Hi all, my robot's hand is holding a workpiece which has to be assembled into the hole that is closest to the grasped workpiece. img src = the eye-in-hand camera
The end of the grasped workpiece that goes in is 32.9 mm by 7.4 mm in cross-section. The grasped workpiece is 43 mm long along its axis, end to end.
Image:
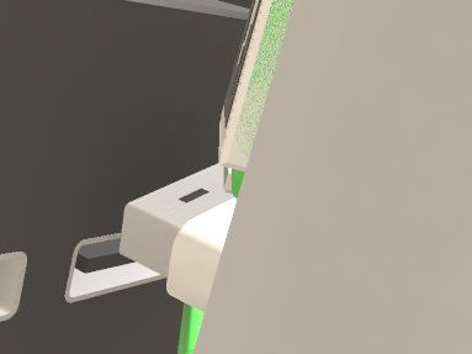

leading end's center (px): (195, 193)
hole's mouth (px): (150, 255)
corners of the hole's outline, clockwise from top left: (78, 245), (217, 219), (206, 262), (68, 298)
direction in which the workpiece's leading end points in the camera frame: [-0.82, -0.36, 0.46]
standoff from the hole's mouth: 7.3 mm
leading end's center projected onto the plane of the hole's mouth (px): (156, 177)
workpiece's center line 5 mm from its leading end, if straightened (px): (223, 205)
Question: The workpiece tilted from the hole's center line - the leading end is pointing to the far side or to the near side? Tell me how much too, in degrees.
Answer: near side, 4°
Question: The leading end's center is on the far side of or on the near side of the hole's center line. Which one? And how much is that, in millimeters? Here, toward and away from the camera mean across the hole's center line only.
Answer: near side, 7.1 mm
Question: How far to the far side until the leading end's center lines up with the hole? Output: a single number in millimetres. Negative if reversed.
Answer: 7.1
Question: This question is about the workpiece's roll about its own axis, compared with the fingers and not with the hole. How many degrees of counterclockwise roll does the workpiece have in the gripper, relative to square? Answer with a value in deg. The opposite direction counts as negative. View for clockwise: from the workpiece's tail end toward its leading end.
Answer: 11
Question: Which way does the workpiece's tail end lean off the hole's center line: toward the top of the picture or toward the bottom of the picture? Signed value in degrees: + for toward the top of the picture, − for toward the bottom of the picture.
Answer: -1
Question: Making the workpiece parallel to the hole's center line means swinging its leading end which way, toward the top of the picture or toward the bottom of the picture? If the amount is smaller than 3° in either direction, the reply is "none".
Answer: none
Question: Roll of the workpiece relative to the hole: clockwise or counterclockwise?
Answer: counterclockwise
